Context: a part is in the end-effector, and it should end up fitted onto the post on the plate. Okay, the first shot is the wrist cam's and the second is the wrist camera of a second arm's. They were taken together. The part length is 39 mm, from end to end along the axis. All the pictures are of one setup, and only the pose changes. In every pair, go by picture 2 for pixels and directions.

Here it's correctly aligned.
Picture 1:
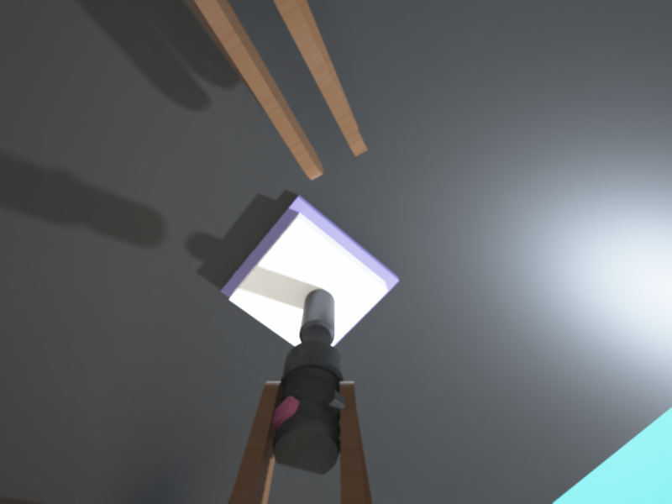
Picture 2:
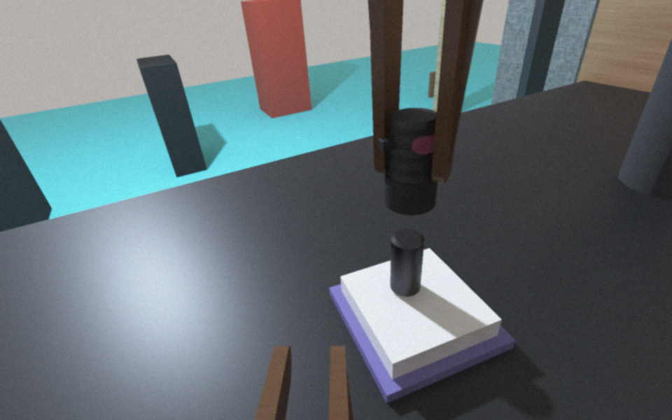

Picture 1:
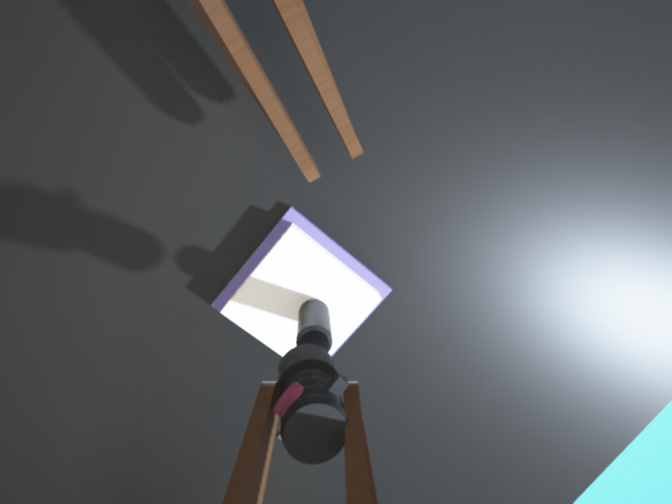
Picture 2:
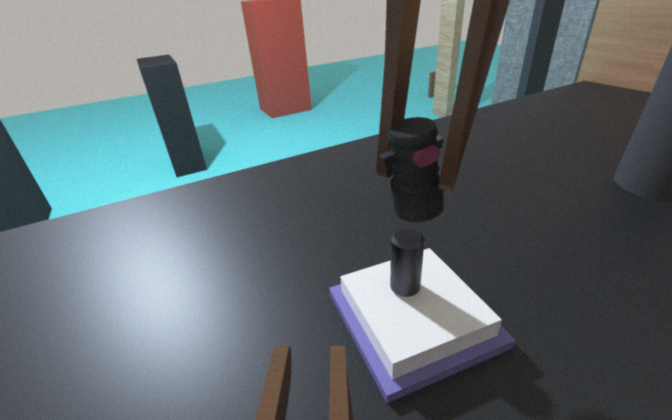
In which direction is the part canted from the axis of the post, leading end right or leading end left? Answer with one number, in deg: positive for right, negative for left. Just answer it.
7

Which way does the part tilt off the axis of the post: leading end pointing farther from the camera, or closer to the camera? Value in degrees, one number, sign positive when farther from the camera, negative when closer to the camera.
6

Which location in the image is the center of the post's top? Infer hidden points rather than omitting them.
(407, 236)

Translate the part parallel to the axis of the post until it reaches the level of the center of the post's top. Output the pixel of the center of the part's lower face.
(416, 233)

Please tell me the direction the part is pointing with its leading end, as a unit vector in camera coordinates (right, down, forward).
[0.20, 0.78, 0.59]

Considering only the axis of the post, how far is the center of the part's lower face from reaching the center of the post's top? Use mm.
15 mm

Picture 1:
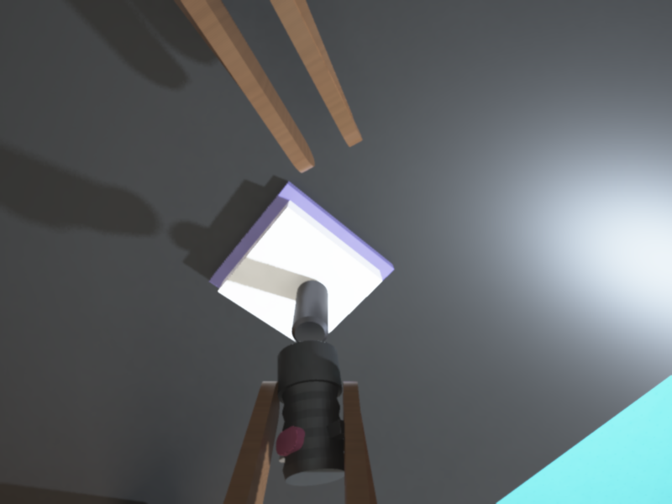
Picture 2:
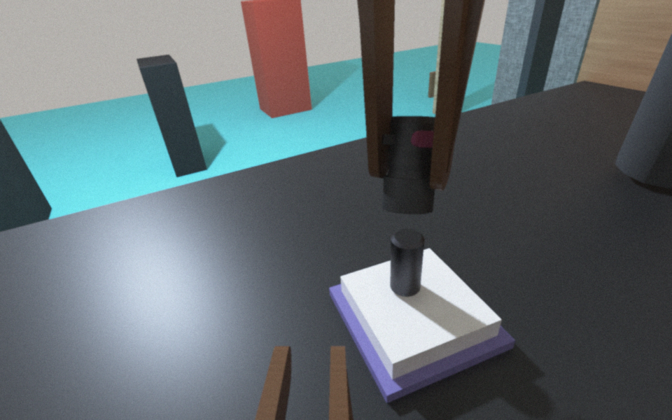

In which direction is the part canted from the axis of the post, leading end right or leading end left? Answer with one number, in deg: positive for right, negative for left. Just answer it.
-1

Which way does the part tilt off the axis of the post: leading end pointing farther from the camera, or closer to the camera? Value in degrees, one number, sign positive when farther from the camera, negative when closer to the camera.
-21

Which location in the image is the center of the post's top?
(407, 236)

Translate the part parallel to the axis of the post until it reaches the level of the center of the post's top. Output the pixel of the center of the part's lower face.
(405, 239)

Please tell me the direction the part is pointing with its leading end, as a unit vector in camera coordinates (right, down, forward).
[-0.03, 0.98, 0.21]

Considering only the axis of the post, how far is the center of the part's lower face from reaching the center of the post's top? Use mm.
17 mm
